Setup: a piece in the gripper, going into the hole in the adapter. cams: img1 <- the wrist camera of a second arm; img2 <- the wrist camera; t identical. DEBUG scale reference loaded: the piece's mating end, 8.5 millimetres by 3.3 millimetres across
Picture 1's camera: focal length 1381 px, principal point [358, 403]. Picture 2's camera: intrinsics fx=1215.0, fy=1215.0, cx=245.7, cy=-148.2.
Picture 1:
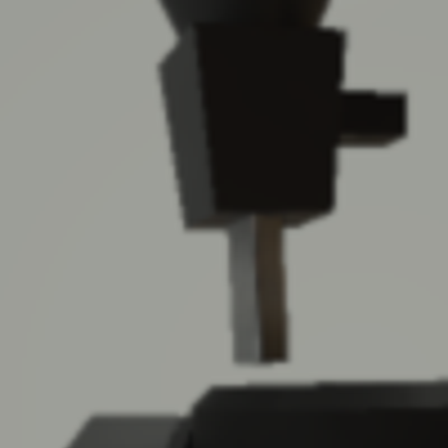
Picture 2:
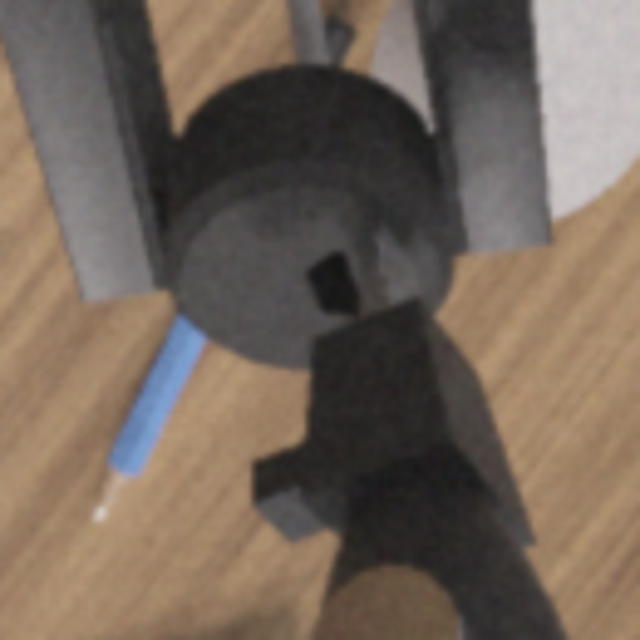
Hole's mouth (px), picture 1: [331, 383]
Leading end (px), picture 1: [263, 364]
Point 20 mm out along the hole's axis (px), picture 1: [326, 157]
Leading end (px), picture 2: [381, 248]
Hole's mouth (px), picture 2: [333, 287]
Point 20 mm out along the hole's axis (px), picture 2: [346, 477]
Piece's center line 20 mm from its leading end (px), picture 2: [409, 442]
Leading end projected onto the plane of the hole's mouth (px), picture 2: [379, 233]
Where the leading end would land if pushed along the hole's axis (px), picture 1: [264, 386]
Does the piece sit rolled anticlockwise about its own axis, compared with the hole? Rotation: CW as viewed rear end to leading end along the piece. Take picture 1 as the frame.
Yes
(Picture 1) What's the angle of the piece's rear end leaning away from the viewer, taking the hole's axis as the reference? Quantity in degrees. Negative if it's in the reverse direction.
1
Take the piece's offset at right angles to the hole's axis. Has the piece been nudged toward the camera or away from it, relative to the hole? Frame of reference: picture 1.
Toward it
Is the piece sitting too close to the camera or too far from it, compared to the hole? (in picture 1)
Too close
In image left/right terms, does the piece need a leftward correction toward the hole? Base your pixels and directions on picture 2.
Yes
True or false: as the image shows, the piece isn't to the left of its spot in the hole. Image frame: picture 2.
True
